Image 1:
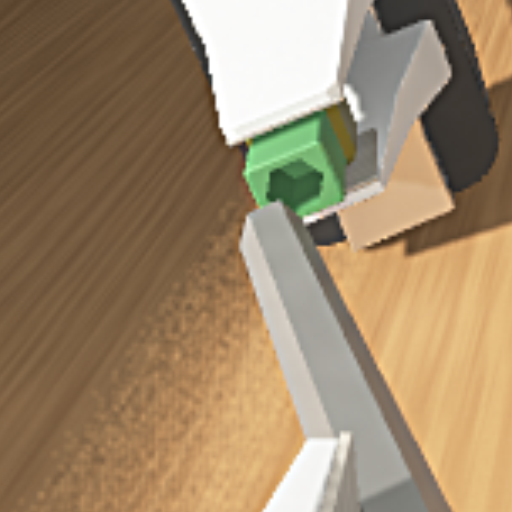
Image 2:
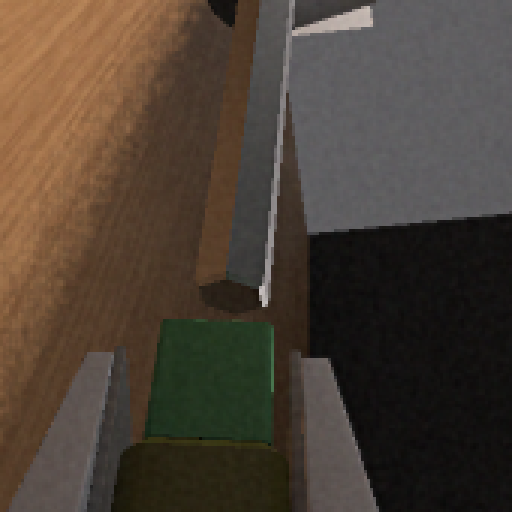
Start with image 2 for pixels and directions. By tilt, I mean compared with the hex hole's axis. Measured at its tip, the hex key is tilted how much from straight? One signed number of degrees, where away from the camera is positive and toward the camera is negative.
+17°
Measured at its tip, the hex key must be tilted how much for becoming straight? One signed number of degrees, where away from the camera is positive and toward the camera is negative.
-17°
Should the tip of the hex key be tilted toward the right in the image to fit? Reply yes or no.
yes
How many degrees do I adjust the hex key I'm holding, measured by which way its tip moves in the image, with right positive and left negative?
3°
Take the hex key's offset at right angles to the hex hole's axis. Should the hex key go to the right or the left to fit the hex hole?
It should go to the left.
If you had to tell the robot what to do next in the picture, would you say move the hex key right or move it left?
I'd say move it left.
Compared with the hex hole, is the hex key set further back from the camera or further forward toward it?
Further back
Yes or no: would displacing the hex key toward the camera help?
Yes
